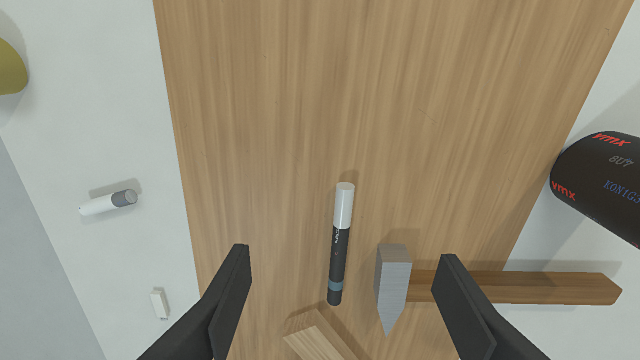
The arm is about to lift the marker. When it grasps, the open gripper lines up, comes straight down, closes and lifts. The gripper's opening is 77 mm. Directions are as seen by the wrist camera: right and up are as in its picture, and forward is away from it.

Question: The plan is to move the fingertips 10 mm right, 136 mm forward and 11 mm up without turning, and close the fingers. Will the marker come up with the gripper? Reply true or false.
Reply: true
